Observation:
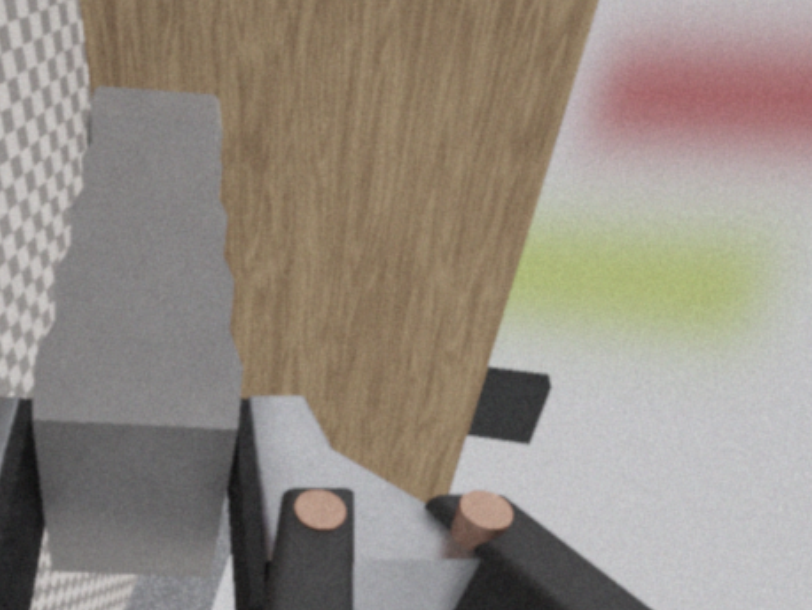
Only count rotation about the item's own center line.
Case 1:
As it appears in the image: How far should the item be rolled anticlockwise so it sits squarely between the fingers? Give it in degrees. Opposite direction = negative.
4
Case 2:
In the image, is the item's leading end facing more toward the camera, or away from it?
away
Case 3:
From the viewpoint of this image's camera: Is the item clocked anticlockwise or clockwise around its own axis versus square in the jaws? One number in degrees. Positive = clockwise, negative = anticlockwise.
4
